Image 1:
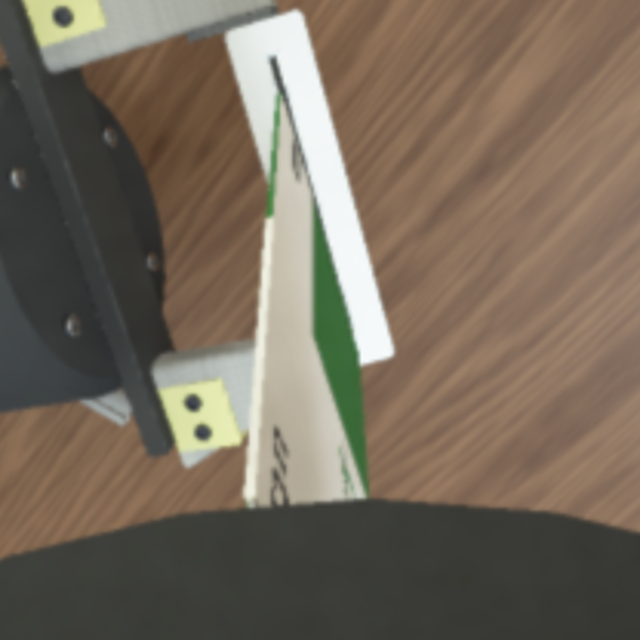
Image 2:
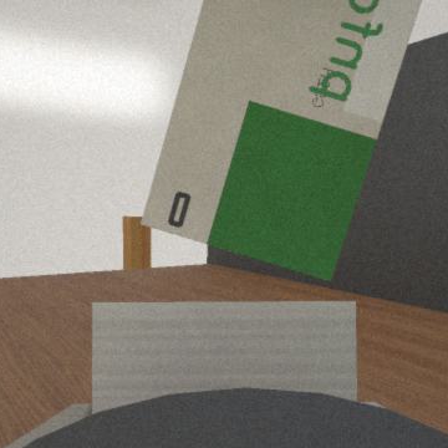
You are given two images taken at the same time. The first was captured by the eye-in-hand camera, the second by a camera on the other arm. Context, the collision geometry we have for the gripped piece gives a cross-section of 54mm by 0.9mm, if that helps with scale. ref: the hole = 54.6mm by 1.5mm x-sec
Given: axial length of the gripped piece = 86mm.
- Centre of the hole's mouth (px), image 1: (313, 201)
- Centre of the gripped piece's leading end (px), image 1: (321, 234)
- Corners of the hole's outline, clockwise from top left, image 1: (269, 62), (277, 60), (353, 330), (345, 332)
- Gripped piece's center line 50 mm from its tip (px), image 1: (324, 433)
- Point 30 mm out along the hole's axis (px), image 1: (318, 238)
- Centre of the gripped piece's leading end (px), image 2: (235, 252)
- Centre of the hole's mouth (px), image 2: (223, 301)
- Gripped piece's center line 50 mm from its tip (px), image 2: (291, 69)
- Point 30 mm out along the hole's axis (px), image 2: (223, 192)
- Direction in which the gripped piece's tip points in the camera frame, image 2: [-0.29, 0.95, 0.08]
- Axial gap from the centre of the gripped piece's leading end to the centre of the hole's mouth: 13 mm
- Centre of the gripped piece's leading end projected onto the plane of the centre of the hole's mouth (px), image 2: (236, 301)
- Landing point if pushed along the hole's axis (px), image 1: (318, 218)

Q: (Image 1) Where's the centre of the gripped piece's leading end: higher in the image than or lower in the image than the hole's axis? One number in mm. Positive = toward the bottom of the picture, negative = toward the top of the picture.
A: 3

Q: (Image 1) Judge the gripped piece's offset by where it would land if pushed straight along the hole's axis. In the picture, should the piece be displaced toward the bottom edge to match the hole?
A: No

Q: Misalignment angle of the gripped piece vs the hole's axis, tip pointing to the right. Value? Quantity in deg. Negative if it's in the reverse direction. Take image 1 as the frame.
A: 1

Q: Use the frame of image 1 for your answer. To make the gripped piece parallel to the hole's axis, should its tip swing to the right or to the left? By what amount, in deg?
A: Left, 1°

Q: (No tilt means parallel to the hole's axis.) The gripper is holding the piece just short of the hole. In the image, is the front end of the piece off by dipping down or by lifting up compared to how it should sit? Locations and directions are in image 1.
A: up

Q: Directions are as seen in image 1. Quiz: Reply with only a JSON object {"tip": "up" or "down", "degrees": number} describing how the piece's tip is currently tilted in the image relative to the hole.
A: {"tip": "up", "degrees": 18}

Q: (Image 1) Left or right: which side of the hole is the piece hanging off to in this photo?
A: right

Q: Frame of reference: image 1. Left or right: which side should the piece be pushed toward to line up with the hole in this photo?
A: left

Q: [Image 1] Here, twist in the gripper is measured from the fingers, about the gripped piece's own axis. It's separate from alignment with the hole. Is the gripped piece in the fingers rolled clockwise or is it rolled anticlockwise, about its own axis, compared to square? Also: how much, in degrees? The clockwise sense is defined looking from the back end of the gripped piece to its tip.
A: Anticlockwise, 15°

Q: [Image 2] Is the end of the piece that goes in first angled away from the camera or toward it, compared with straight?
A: away

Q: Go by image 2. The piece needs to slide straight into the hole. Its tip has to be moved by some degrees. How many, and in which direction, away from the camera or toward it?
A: 6 degrees, toward the camera.
